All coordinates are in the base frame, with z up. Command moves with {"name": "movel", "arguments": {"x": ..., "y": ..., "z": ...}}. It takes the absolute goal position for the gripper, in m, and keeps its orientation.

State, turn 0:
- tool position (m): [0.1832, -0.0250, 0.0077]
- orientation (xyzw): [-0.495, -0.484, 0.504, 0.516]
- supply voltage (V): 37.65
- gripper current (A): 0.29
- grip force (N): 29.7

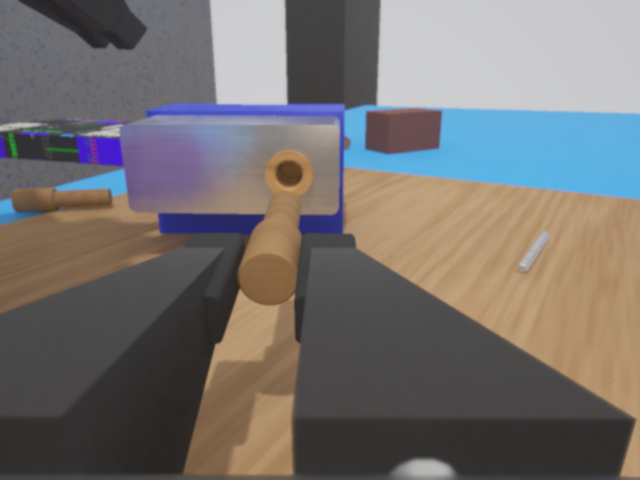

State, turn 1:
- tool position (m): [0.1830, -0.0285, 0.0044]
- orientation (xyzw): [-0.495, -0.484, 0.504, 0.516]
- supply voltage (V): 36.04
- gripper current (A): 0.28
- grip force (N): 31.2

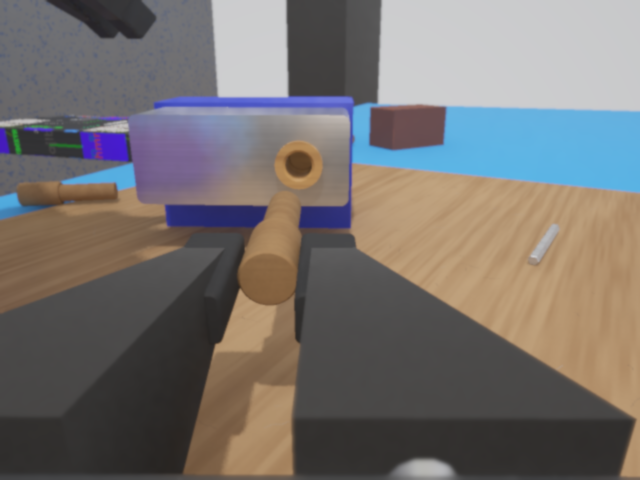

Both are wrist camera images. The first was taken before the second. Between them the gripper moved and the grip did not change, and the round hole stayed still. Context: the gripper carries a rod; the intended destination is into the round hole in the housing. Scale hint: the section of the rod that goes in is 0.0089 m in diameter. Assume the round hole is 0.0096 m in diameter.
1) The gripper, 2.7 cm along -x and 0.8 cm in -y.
{"name": "movel", "arguments": {"x": 0.1560, "y": -0.0365, "z": 0.0044}}
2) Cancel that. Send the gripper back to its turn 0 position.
{"name": "movel", "arguments": {"x": 0.1832, "y": -0.0250, "z": 0.0077}}
